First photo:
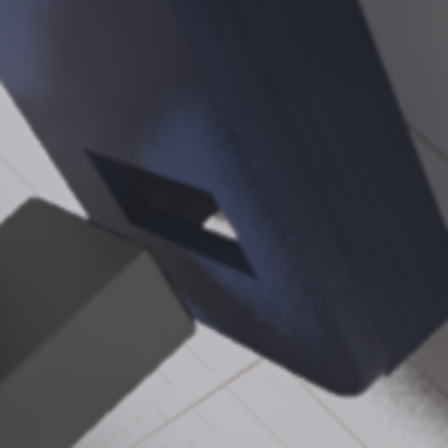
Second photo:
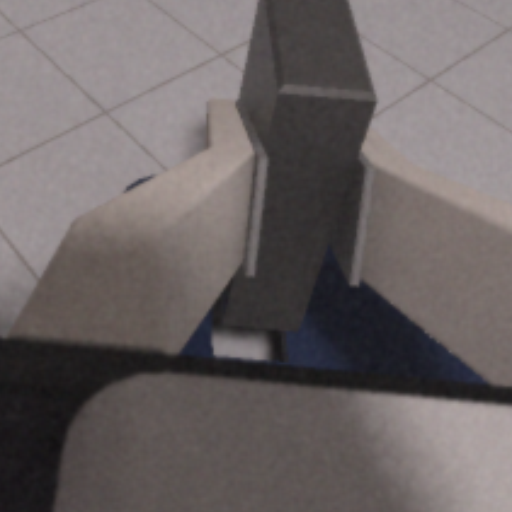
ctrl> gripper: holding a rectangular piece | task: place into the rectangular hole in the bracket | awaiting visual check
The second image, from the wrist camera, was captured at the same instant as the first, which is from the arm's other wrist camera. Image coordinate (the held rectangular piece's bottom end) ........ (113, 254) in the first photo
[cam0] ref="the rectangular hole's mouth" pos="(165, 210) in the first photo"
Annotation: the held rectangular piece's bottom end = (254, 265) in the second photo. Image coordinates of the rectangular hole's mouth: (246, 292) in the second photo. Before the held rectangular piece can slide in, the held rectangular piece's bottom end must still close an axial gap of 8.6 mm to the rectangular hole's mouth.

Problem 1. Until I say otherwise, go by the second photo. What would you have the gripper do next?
It's lined up and straight, so slide it straight in.
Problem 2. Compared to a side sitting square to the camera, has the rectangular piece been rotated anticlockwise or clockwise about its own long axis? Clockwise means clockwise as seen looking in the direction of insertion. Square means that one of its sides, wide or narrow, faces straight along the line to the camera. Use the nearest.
Anticlockwise
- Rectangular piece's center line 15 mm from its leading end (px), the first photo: (23, 335)
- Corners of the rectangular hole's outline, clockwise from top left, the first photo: (82, 148), (211, 192), (259, 281), (129, 223)
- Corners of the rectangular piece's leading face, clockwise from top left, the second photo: (221, 210), (278, 215), (291, 329), (226, 323)
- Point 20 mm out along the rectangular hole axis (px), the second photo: (263, 228)
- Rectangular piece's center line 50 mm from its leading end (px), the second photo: (305, 67)
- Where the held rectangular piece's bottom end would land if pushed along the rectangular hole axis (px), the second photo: (247, 292)
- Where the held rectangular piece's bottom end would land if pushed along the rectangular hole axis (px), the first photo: (164, 208)
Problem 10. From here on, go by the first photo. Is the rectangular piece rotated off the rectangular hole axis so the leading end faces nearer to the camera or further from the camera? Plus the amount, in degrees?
0°
